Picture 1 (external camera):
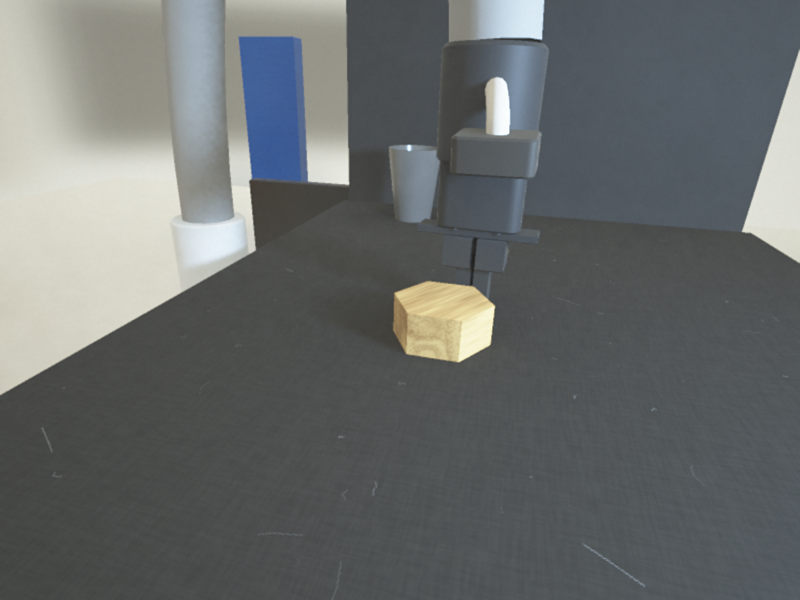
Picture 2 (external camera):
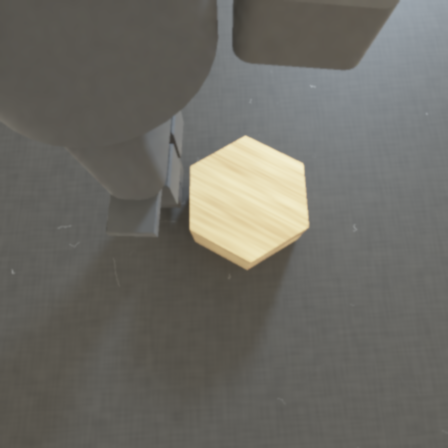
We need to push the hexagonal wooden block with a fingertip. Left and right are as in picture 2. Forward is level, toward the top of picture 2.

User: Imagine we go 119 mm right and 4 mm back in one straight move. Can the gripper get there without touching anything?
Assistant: No
